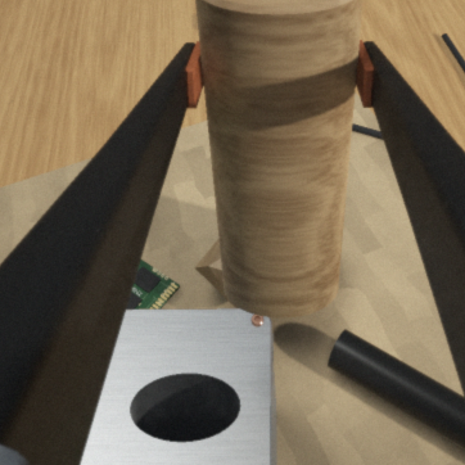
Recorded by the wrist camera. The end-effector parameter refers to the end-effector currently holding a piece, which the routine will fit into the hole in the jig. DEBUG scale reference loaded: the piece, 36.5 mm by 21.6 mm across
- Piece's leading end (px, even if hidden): [280, 288]
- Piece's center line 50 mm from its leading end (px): [280, 185]
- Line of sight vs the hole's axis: 25°
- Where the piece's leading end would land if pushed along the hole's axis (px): [283, 355]
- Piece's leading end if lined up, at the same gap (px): [170, 342]

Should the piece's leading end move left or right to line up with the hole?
Left

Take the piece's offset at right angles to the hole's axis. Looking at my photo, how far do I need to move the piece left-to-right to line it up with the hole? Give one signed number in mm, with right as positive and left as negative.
-36 mm

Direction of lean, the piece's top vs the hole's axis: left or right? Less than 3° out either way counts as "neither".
neither

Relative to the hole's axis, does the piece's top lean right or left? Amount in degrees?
Right, 1°

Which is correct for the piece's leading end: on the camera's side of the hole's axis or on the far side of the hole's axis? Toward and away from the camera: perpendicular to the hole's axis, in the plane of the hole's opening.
Far side

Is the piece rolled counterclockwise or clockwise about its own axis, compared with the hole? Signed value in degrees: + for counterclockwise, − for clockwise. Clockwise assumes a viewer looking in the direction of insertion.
0
